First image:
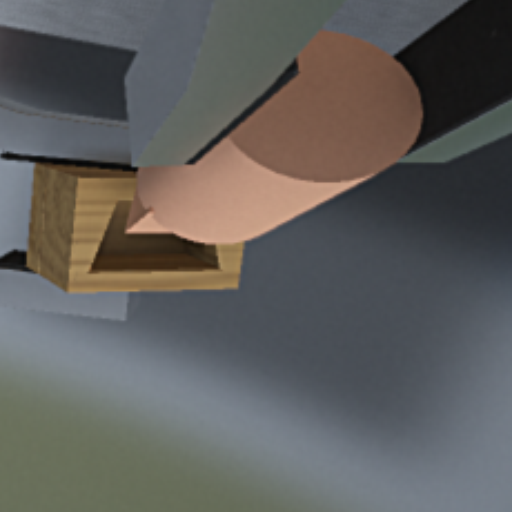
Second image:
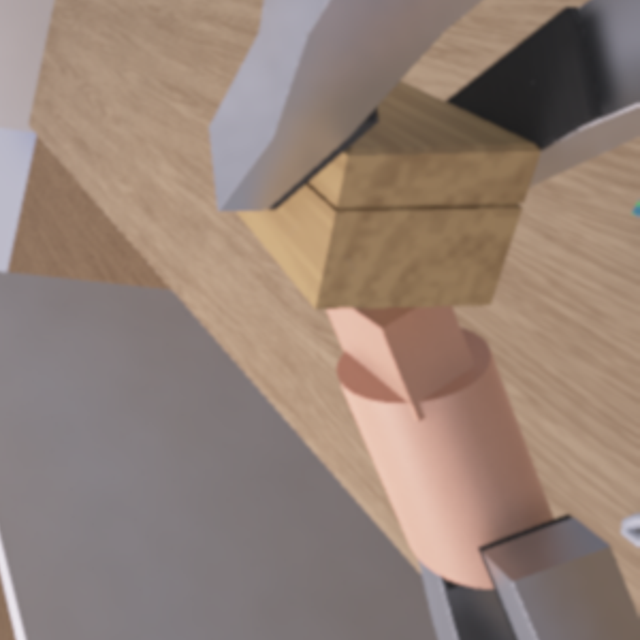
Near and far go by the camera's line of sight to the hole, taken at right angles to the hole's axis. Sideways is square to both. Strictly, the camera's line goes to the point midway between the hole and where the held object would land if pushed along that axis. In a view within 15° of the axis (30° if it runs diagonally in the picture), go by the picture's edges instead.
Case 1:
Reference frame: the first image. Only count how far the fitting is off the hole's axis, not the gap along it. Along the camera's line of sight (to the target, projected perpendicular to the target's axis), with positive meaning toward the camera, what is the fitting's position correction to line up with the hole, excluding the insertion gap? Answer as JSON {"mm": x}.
{"mm": -3}
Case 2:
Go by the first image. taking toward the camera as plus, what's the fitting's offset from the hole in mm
+3 mm
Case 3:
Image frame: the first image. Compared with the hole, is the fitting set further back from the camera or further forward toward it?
Further forward
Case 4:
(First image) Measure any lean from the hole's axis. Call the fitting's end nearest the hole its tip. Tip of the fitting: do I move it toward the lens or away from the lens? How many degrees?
Toward the lens, 21.2°
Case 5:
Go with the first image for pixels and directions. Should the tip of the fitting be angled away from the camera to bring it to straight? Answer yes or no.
no
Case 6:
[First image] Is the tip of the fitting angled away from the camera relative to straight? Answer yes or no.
yes
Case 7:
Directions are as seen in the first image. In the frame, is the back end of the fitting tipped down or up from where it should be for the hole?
up
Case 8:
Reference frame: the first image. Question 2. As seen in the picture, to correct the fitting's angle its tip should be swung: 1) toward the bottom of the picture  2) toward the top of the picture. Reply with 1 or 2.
2
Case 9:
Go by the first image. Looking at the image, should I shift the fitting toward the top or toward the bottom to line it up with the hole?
Shift it toward the bottom of the image.
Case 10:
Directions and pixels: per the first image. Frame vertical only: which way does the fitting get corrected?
Toward the bottom
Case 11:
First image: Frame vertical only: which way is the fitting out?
Toward the top
